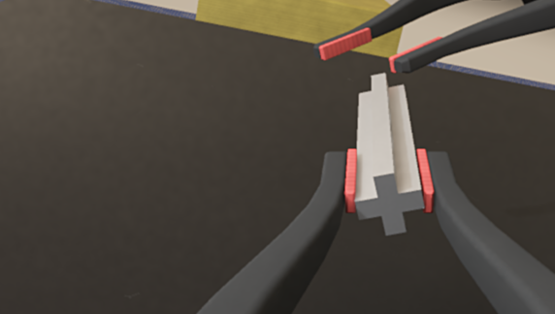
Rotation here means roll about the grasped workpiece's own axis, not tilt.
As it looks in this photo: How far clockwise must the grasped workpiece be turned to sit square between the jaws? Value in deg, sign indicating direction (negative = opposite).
12
